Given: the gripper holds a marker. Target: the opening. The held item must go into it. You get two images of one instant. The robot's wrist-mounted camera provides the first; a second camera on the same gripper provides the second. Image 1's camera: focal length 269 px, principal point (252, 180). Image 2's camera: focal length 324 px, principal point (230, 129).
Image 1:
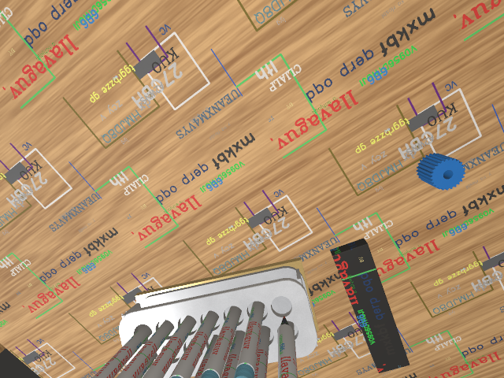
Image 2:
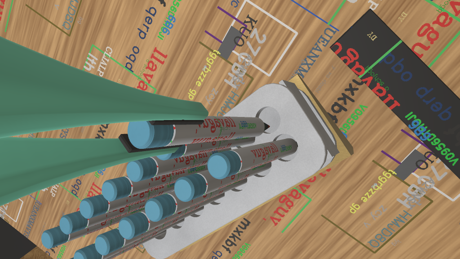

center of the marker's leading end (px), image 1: (284, 316)
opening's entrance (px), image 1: (281, 306)
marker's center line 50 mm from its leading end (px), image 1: (286, 355)
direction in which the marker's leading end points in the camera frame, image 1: [0.09, 0.01, 1.00]
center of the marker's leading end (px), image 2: (269, 126)
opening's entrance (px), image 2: (267, 120)
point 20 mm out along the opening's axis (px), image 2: (255, 120)
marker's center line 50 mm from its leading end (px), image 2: (234, 127)
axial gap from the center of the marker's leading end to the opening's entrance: 6.8 mm
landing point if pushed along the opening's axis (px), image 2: (272, 126)
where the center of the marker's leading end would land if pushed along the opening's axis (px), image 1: (284, 312)

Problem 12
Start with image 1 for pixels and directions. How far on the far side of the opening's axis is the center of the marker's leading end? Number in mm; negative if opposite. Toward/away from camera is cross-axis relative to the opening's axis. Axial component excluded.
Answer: +4.9

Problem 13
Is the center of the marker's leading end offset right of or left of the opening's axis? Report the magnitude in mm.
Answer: right, 2.2 mm

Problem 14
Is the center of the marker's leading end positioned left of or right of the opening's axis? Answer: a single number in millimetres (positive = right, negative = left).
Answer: +2.2

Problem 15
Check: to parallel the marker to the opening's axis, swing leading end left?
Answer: no

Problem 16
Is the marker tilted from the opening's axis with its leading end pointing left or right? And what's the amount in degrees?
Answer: left, 2°
